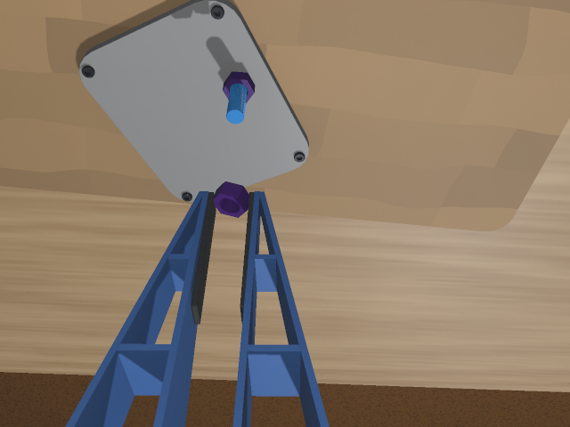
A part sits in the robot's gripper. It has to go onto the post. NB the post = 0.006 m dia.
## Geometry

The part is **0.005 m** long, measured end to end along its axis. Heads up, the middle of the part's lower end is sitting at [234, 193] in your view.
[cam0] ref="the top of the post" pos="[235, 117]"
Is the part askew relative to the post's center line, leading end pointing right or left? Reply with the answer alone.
right

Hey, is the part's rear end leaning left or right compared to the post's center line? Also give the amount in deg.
left, 12 degrees

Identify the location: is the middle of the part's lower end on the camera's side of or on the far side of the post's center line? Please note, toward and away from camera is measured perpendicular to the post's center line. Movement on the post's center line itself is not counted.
far side

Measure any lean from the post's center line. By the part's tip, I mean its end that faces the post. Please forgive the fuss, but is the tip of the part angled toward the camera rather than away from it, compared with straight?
Yes

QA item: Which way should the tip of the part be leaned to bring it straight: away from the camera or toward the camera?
The tip should be leaned 10° away from the camera.

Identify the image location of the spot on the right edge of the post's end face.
[244, 118]

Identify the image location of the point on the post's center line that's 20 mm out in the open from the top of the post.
[230, 155]

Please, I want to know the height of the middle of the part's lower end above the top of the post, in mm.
28.9 mm

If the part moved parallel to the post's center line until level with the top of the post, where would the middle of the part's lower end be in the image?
[240, 135]

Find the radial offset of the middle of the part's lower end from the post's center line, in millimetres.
7.5 mm
